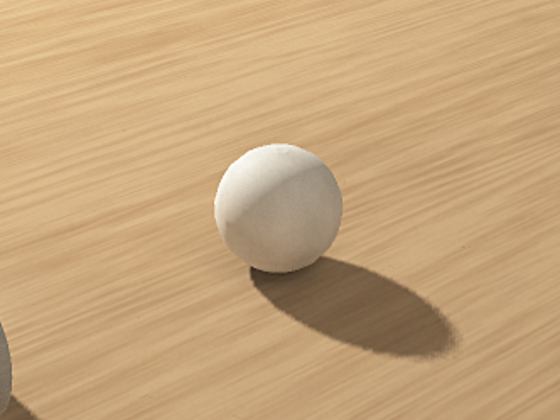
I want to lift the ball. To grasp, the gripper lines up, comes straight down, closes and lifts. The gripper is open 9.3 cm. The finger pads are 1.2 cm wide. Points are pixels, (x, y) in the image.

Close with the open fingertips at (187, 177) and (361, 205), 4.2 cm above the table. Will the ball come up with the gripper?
Yes
